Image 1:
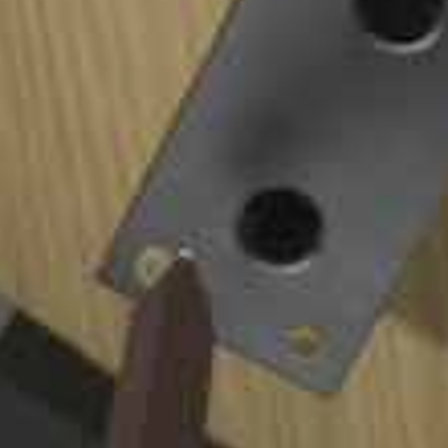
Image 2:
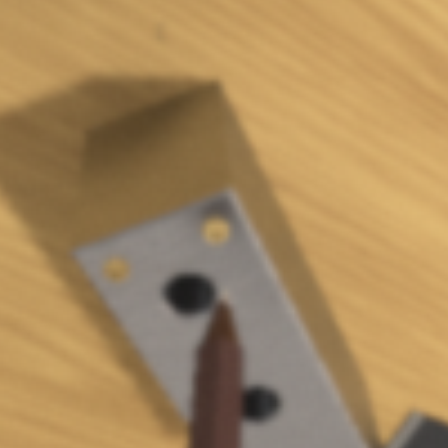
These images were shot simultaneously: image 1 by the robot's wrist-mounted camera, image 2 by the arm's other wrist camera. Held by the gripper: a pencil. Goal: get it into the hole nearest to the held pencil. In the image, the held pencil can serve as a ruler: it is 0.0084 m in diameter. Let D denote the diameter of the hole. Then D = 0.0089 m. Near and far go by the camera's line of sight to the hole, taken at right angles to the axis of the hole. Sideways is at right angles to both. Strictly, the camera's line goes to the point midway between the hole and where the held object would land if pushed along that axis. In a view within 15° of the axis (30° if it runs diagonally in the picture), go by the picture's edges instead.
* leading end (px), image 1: (185, 252)
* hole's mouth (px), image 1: (279, 229)
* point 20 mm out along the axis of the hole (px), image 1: (248, 306)
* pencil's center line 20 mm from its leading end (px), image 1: (171, 336)
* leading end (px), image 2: (224, 290)
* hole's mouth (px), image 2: (189, 296)
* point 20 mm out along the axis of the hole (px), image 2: (192, 365)
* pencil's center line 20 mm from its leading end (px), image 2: (219, 372)
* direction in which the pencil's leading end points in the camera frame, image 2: [-0.12, -0.67, 0.73]
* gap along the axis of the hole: 8 mm
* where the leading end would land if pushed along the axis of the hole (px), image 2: (221, 264)
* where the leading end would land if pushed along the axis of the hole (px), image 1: (200, 222)

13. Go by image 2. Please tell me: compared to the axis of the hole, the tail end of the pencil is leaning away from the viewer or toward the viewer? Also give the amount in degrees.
6 deg away

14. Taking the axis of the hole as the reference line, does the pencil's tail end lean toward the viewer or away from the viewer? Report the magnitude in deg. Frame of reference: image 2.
6 deg away

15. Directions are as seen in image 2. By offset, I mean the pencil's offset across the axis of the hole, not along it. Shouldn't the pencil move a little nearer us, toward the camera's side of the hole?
No

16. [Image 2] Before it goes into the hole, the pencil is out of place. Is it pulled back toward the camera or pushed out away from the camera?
Pulled back

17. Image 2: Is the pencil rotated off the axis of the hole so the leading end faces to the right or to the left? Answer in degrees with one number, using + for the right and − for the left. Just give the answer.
5

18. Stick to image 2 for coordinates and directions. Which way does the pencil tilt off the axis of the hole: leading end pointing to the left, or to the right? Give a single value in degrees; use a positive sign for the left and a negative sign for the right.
-5

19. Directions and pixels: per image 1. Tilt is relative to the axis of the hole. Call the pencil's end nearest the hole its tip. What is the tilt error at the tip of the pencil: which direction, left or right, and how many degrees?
Left, 7°

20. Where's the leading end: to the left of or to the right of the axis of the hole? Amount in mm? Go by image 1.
8 mm left

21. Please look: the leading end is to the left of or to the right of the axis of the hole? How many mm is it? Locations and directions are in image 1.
8 mm left
